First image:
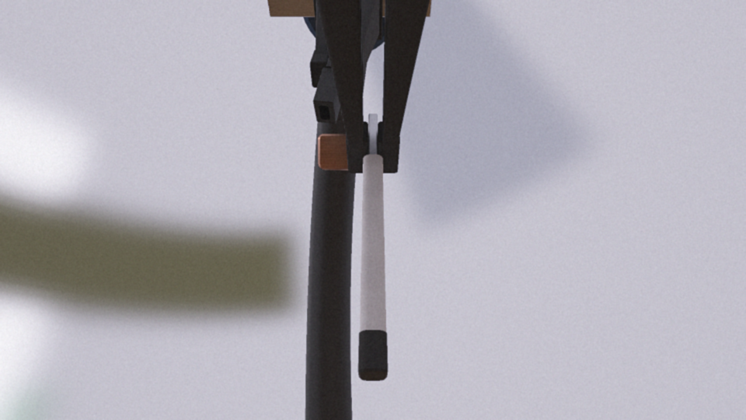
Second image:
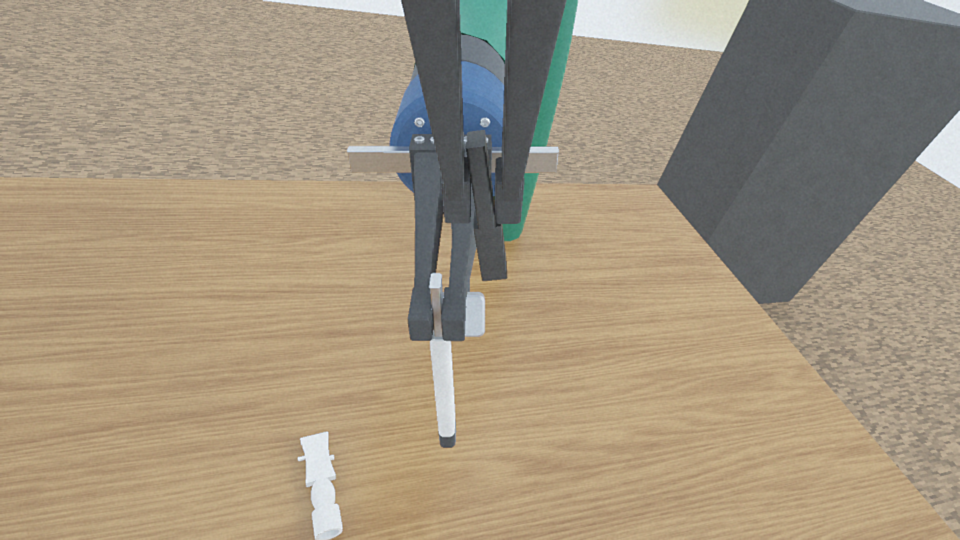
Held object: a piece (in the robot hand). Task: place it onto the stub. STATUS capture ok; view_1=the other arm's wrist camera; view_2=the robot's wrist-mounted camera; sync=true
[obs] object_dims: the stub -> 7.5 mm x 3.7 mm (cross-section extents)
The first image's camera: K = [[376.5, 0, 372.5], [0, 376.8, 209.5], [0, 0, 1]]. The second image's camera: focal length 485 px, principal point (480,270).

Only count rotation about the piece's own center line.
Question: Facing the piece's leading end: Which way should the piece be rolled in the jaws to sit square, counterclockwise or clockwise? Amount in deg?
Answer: clockwise, 0.4°
